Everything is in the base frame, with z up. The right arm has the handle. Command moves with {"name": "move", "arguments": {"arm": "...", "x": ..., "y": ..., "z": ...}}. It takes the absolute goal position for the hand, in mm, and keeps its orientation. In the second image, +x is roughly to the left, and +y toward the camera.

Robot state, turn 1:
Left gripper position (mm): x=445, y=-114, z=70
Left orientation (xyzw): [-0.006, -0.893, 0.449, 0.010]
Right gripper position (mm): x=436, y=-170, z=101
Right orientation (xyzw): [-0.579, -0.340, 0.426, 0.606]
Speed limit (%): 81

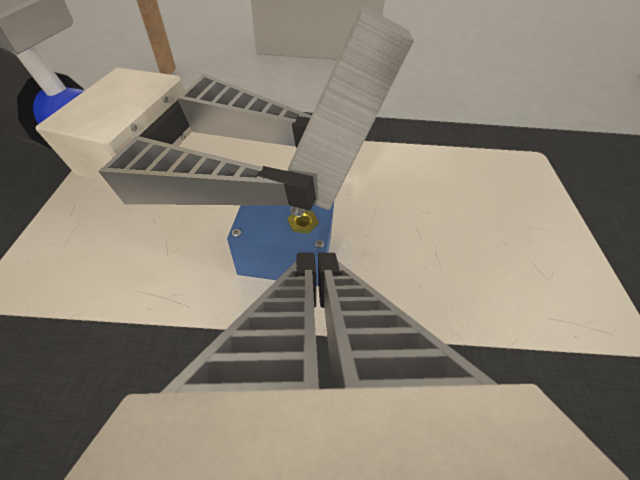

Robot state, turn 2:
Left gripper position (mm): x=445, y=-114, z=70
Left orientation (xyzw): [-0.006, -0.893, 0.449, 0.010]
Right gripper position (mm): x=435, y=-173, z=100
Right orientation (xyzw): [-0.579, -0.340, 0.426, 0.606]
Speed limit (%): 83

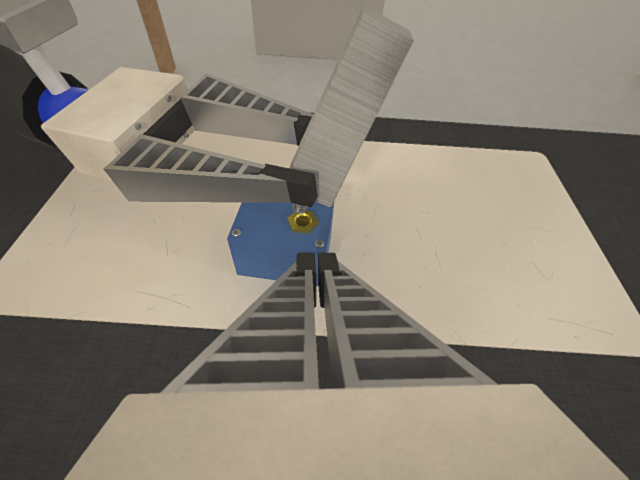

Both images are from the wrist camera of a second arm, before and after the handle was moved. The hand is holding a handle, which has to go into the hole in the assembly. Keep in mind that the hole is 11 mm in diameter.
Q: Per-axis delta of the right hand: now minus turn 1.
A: x=-1, y=-3, z=-1

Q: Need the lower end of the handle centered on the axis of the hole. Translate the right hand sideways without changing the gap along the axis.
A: {"name": "move", "arguments": {"arm": "right", "x": 432, "y": -172, "z": 100}}
